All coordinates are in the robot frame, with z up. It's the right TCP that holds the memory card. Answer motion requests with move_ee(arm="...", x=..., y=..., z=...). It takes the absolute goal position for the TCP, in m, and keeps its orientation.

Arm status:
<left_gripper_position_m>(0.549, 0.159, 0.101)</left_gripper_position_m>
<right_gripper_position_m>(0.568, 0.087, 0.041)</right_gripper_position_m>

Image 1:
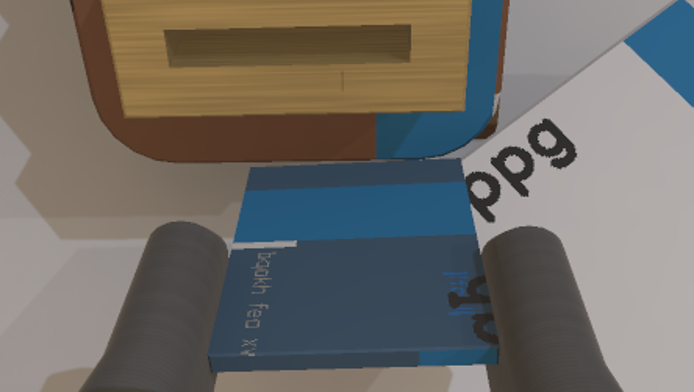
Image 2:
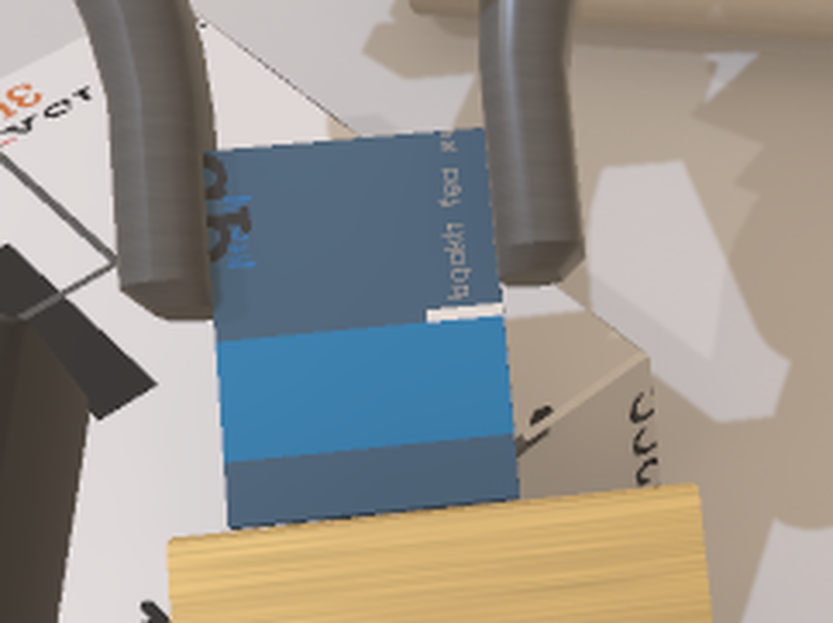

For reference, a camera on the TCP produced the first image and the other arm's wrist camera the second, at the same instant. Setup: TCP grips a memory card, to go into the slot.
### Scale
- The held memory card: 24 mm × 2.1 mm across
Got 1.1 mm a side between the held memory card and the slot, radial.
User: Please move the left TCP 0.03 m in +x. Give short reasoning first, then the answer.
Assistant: Now at (0.549, 0.159, 0.101)
Move by (0.030, 0.000, 0.000)
x: 0.549 + 0.030 = 0.579
y: 0.159 + 0.000 = 0.159
z: 0.101 + 0.000 = 0.101
=> move_ee(arm="left", x=0.579, y=0.159, z=0.101)
